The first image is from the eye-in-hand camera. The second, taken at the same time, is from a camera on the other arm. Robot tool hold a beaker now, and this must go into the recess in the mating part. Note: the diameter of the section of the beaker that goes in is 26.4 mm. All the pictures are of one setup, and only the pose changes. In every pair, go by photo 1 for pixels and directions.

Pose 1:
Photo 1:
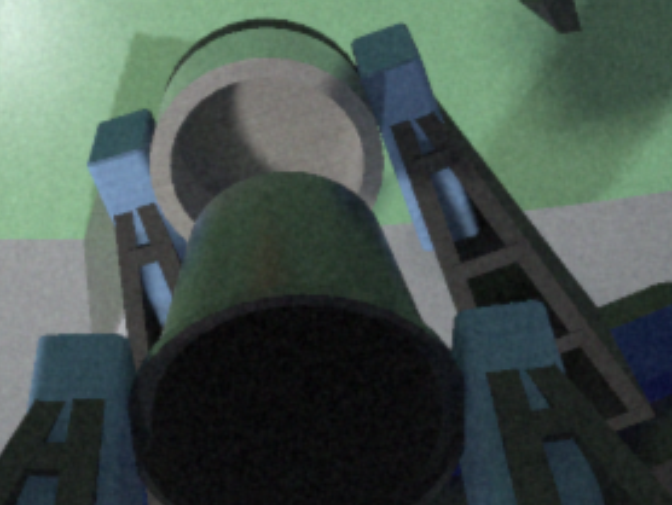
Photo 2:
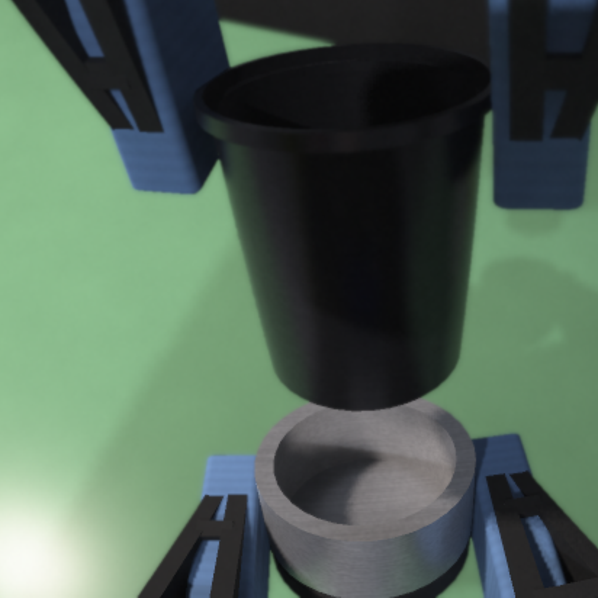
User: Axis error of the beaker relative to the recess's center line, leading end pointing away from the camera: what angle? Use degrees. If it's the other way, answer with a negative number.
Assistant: -2
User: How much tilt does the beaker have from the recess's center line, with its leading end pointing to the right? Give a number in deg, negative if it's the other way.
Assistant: 0
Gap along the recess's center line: 25.6 mm

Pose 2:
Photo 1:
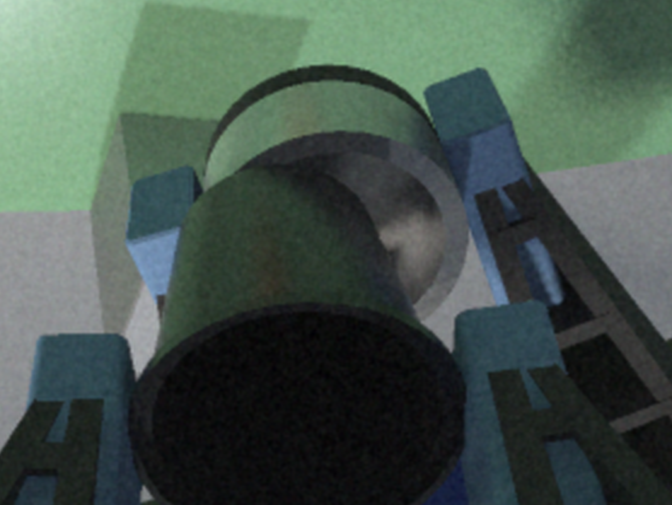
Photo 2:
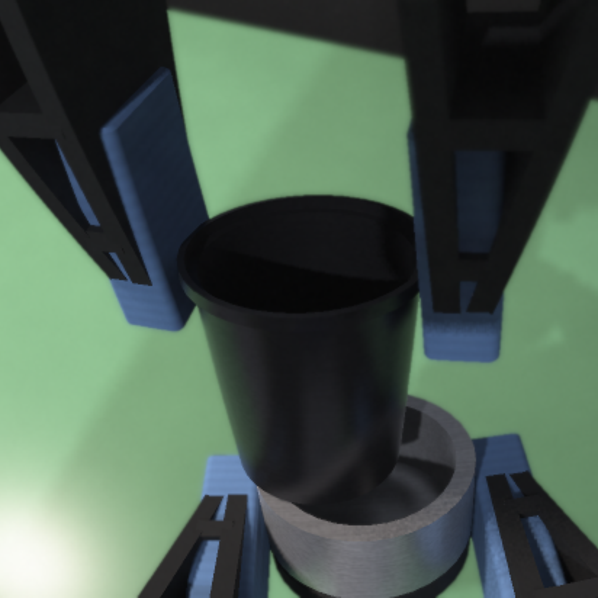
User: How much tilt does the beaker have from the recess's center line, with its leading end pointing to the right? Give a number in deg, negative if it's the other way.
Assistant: -2
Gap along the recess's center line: 0.6 mm

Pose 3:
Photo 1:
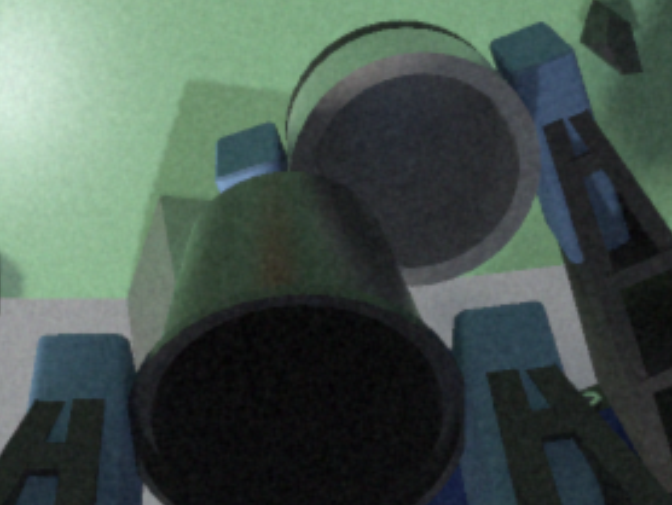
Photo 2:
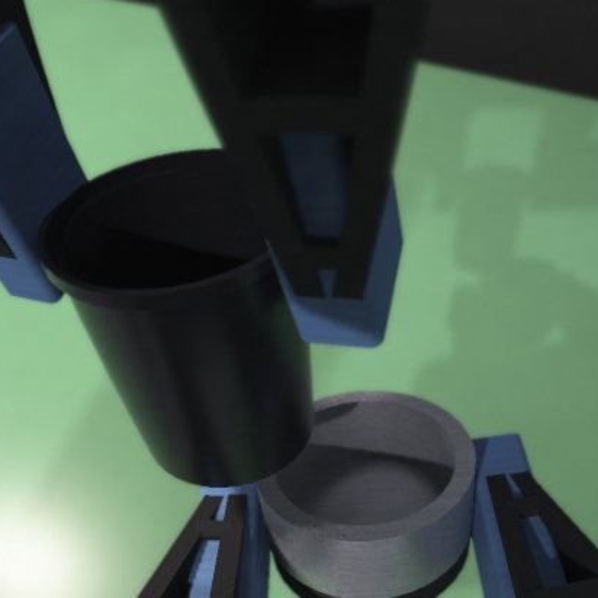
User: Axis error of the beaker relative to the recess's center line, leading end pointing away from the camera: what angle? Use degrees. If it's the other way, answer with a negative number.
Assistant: -6
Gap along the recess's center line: 10.8 mm

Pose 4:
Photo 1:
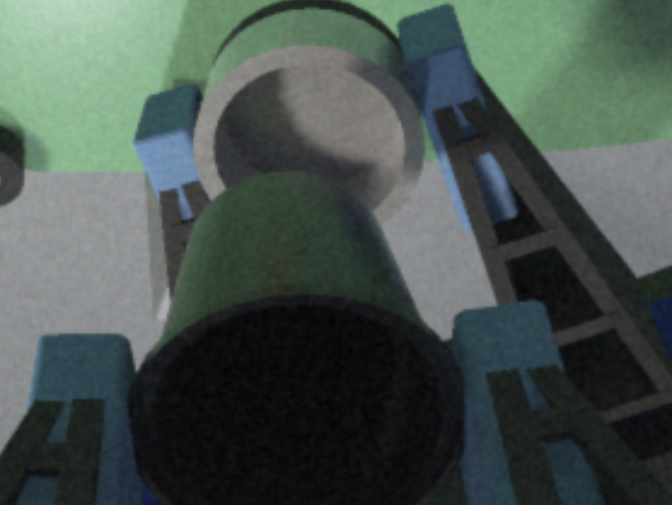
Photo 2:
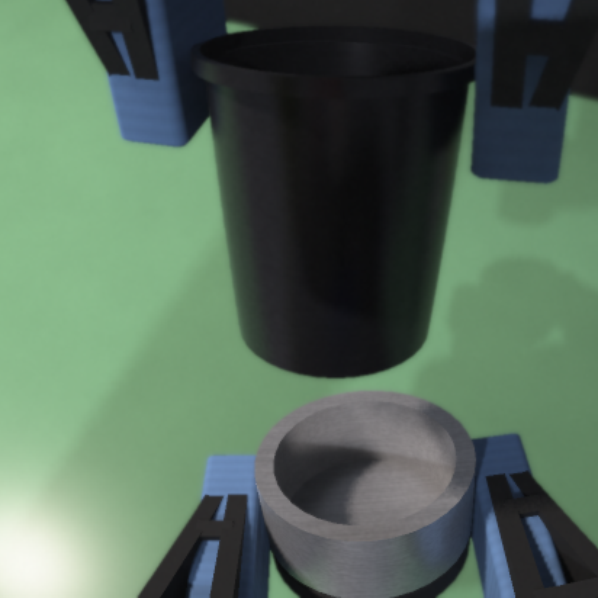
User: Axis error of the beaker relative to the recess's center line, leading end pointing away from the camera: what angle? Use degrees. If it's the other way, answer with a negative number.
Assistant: 3
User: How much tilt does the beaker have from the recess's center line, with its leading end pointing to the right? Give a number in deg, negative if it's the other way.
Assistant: -4
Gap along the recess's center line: 28.7 mm
